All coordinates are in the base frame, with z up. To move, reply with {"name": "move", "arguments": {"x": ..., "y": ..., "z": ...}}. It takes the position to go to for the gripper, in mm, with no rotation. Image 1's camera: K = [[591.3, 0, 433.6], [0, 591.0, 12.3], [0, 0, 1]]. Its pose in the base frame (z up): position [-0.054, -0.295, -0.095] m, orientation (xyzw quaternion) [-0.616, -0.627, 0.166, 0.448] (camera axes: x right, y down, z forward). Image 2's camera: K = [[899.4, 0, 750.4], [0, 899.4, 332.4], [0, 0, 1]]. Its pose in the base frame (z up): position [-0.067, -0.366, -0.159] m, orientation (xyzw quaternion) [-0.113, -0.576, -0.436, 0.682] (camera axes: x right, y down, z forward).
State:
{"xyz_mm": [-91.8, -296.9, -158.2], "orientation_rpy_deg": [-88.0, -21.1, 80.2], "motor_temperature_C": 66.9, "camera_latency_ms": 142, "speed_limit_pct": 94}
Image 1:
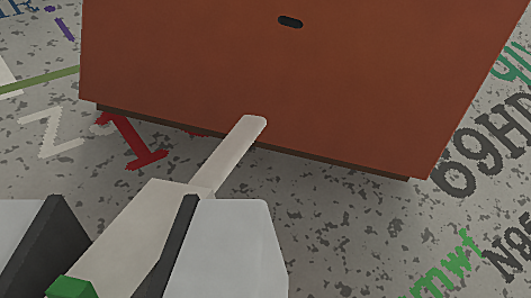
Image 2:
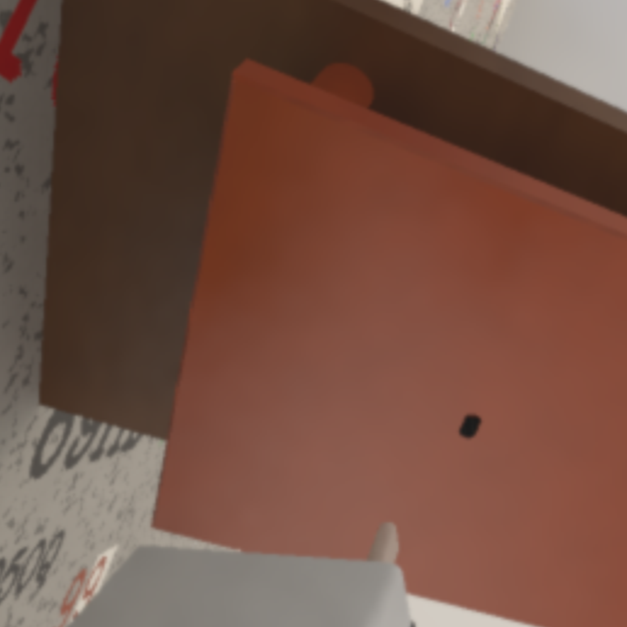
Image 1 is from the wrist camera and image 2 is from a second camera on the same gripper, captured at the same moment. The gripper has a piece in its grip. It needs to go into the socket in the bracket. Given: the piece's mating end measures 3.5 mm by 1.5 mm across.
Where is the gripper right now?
[-91.8, -296.9, -158.2]
